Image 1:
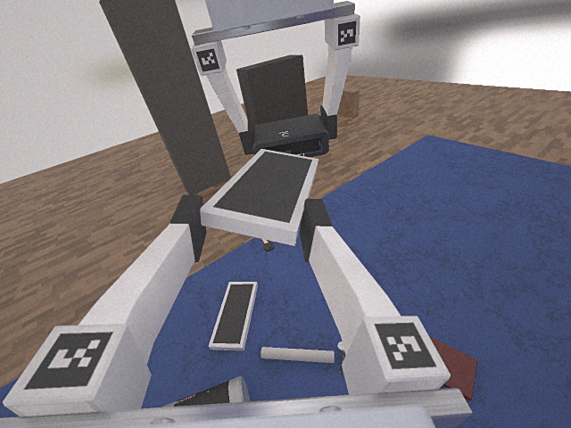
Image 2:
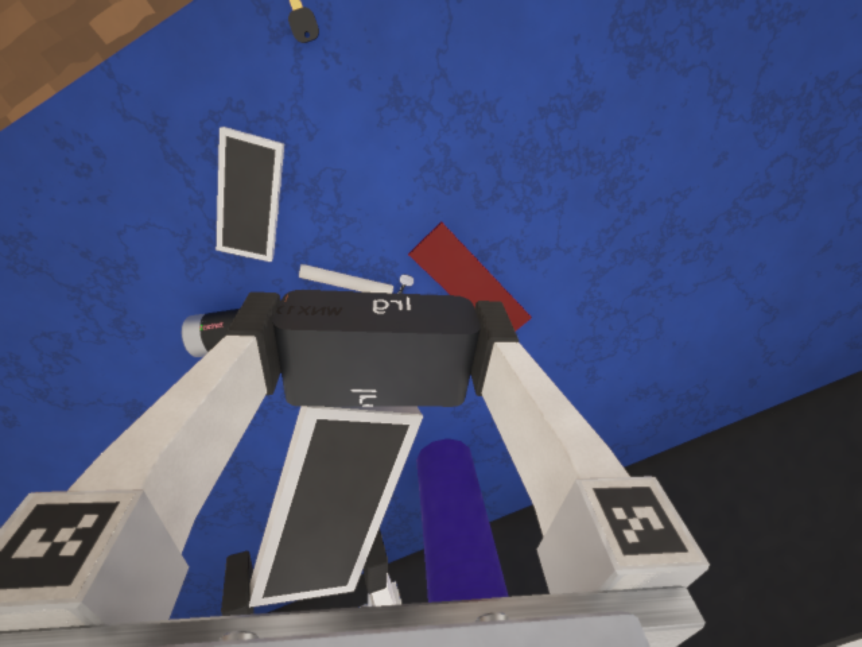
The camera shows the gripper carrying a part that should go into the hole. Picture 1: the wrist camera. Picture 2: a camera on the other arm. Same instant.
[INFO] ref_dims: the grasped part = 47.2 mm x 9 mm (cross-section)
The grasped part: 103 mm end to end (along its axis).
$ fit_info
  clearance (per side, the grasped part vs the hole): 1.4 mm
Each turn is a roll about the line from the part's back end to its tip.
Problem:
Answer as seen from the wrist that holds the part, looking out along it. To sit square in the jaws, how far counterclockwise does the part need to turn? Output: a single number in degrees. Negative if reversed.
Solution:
1.6
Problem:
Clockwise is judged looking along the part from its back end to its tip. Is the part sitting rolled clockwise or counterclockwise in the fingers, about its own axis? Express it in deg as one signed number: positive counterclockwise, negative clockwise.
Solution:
-1.6
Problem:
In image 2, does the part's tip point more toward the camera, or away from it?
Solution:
toward
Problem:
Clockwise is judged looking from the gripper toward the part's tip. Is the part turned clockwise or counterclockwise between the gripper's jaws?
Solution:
clockwise
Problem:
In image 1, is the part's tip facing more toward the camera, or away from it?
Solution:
away
